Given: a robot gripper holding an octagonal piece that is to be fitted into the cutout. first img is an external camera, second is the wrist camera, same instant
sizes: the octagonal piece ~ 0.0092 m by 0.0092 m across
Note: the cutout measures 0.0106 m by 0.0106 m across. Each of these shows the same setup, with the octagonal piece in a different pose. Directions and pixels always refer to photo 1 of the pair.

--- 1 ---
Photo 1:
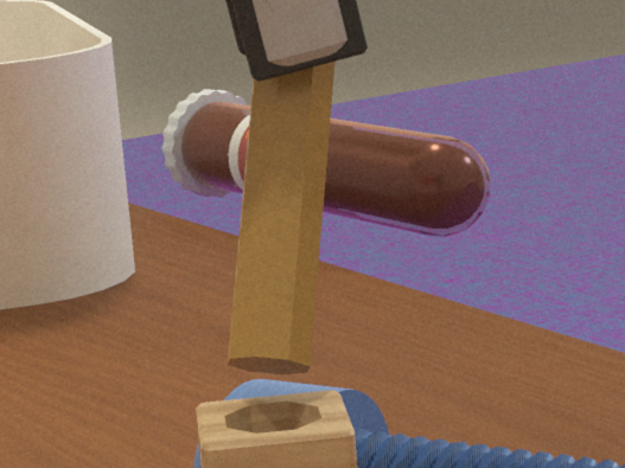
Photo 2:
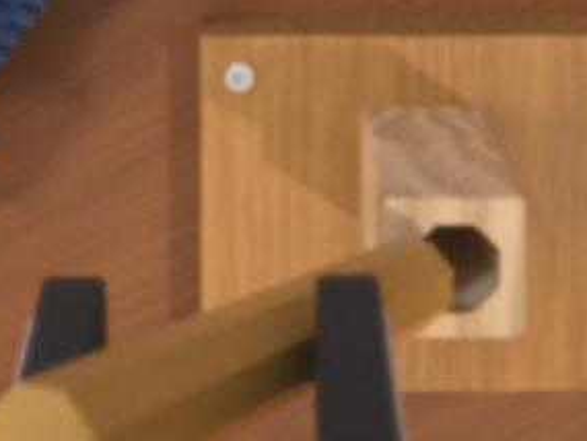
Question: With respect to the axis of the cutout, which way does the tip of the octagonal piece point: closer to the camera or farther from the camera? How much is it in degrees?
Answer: closer, 28°
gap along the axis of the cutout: 4.4 mm

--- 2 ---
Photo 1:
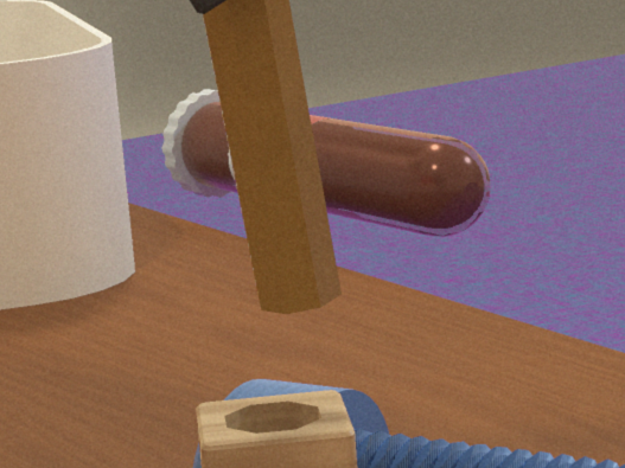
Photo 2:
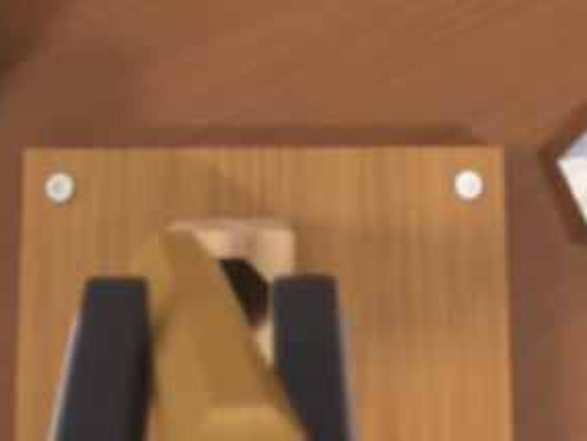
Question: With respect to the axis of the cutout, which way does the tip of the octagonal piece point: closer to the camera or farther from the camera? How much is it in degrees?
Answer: farther, 7°
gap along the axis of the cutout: 12.0 mm

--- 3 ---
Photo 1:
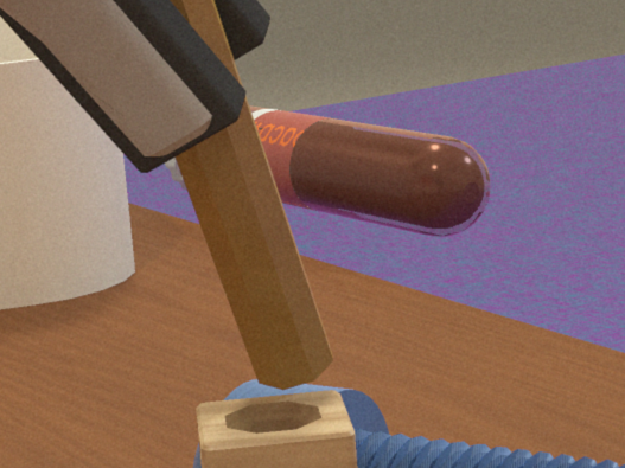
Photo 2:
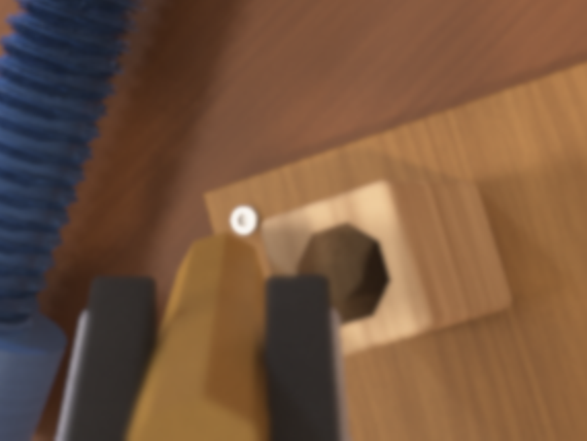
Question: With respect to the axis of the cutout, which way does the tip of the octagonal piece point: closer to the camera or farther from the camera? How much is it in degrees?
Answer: farther, 21°
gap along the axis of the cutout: 2.1 mm

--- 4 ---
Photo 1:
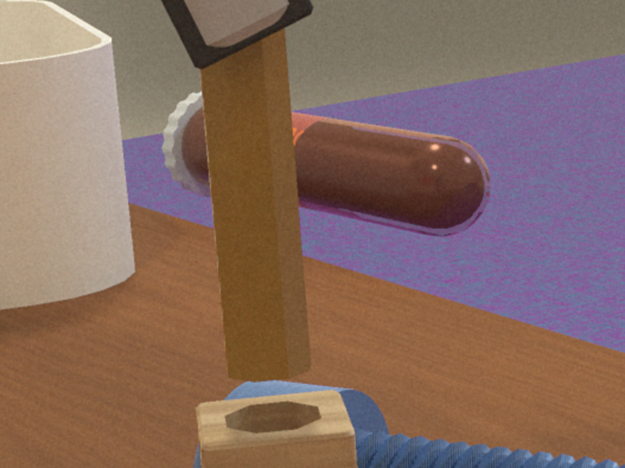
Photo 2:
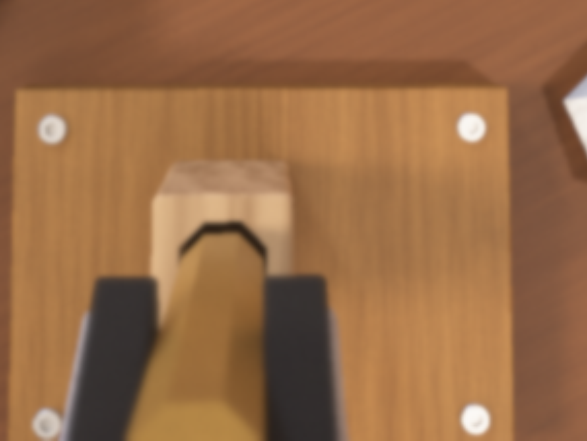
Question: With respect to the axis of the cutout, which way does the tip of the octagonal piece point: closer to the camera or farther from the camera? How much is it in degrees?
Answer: 0°
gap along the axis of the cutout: 5.6 mm
